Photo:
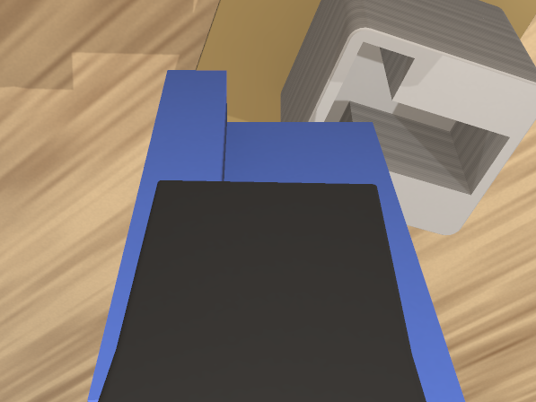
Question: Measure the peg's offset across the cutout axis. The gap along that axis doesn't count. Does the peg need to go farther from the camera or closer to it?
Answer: Farther from the camera, by 9 mm.
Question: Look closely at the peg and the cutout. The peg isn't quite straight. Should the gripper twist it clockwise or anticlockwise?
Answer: clockwise
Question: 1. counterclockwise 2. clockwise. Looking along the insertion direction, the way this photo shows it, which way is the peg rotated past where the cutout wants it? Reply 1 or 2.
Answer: 1
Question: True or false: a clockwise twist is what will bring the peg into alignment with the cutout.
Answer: True
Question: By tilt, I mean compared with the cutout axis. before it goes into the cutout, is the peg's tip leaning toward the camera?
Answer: no
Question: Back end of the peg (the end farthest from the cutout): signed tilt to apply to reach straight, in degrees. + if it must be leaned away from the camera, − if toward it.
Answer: 7°
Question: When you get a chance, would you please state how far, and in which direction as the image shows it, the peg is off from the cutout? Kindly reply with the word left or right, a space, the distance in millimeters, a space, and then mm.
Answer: left 25 mm
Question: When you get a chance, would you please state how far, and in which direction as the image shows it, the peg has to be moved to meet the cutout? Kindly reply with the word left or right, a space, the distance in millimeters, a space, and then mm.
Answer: right 25 mm
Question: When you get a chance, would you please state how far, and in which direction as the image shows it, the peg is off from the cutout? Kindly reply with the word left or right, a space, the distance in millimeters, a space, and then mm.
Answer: left 25 mm
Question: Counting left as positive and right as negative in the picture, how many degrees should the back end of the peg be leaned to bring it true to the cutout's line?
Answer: 3°
